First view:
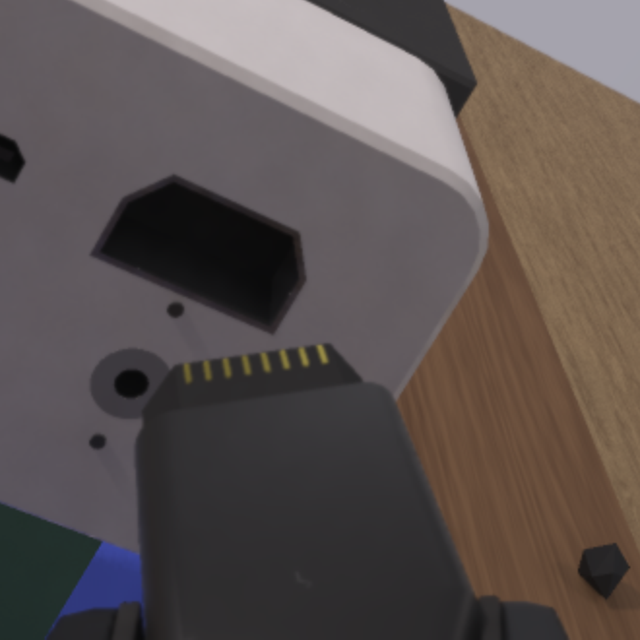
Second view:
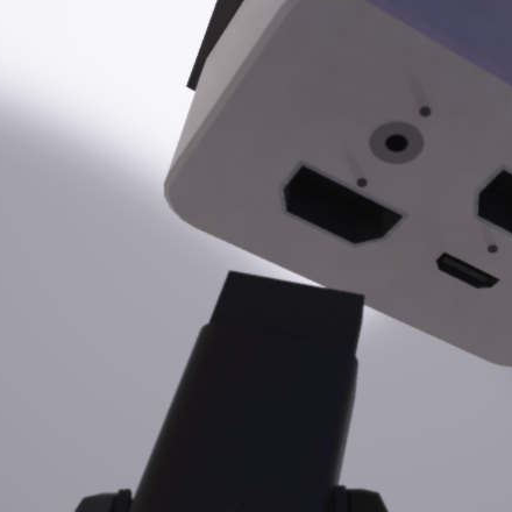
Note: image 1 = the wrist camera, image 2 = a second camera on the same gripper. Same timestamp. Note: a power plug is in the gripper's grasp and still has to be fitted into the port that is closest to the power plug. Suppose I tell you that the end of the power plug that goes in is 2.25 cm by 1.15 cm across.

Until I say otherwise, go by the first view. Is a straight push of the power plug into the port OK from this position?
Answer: Not yet. Tilt the power plug's tail end 8° left and 2° away from the camera, pivoting on its leading end. Turn it 30° clockwise, as seen from its tail end. Shift the power plug 6.0 mm left and 3.2 mm toward the camera. Then guide it straight in.
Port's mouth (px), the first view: x=210, y=249
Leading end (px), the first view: x=254, y=402
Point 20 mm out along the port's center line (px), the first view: x=200, y=340
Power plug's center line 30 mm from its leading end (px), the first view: x=300, y=604
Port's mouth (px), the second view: x=337, y=209
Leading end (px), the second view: x=296, y=303
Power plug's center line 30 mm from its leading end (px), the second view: x=244, y=481
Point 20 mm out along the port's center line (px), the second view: x=331, y=290
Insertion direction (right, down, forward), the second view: [0.05, -0.58, 0.81]
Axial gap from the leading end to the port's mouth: 26.4 mm
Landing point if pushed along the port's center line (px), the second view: x=308, y=194
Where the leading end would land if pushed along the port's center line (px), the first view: x=258, y=274

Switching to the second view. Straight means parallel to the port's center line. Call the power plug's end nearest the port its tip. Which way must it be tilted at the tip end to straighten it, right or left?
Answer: left
